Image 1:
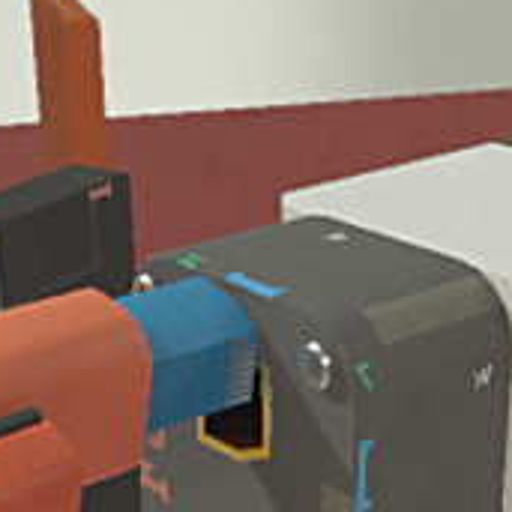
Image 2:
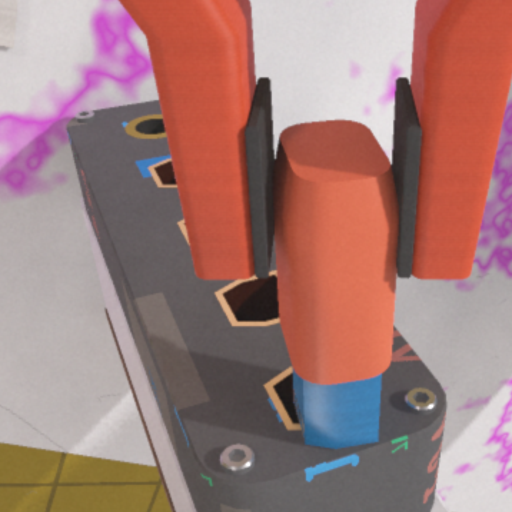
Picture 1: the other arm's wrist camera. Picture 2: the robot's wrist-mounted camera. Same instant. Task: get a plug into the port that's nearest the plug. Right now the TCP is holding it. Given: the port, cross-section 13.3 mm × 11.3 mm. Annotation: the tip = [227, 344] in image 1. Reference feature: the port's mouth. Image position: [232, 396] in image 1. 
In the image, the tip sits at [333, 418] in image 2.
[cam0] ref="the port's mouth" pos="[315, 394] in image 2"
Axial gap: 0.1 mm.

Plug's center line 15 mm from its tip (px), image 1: [120, 377]
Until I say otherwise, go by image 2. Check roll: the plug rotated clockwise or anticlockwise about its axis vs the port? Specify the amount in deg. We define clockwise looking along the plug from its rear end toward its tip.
Clockwise, 11°
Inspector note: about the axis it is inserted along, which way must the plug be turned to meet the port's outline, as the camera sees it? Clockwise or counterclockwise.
counterclockwise
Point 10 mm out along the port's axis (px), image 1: [163, 418]
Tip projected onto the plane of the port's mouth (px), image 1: [228, 344]
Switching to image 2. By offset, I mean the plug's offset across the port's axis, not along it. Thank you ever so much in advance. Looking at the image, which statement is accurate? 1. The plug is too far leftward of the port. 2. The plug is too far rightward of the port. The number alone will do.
2
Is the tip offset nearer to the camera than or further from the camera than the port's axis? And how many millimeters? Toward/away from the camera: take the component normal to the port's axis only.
Nearer, 5.5 mm
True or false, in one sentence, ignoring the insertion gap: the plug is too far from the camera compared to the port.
False, it is not too far from the camera.
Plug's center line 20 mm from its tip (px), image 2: [333, 316]
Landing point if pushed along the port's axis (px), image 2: [333, 419]
